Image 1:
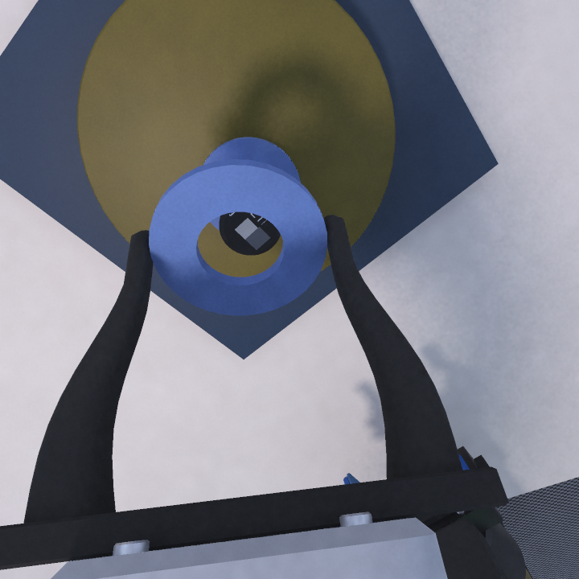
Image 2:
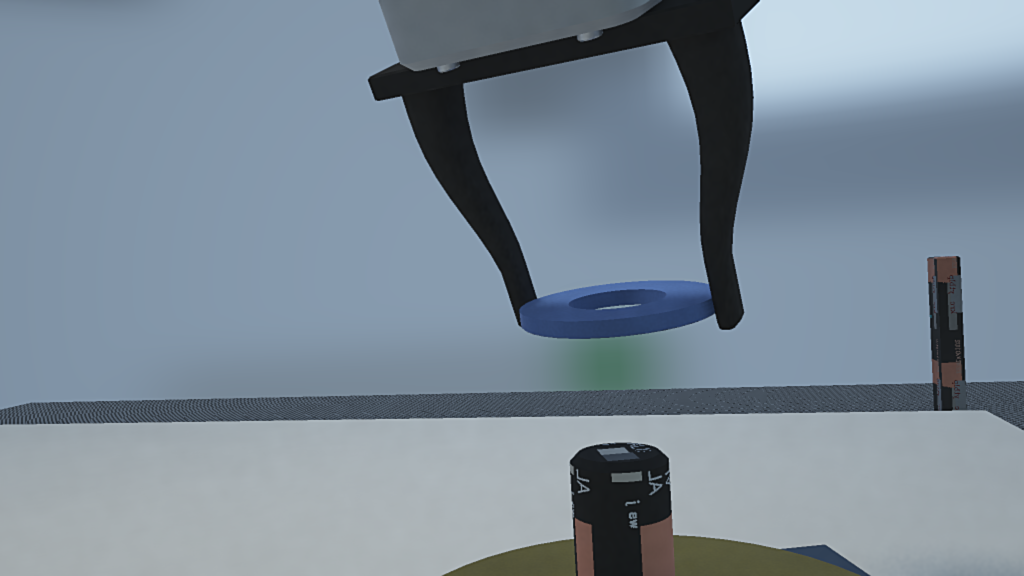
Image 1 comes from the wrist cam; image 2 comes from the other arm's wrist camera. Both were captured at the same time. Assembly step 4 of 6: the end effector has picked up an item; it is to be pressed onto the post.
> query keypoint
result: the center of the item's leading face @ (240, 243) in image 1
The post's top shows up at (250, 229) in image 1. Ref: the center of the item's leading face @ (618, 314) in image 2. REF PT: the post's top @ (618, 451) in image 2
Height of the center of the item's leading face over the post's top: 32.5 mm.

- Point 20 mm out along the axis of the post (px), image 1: (251, 252)
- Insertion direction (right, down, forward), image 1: [-0.09, -0.52, 0.85]
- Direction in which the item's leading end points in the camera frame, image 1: [-0.11, -0.63, 0.77]
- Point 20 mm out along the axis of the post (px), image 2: (614, 369)
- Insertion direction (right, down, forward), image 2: [0.06, 1.00, 0.02]
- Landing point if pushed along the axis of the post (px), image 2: (625, 443)
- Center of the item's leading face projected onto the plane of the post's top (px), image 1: (242, 206)

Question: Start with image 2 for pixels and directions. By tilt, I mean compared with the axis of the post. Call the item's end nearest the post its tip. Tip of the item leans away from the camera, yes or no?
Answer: Yes

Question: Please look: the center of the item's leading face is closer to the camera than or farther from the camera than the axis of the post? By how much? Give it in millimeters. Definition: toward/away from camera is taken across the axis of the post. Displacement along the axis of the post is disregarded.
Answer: Farther, 9 mm

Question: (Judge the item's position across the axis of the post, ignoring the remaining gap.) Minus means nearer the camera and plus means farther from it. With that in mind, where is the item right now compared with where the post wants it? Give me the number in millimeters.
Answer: +9 mm

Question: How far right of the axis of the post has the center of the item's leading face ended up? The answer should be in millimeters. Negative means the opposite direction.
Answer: +2

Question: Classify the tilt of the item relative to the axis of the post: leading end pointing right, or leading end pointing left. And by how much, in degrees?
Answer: Right, 3°

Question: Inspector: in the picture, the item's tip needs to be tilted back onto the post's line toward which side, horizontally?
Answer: Left
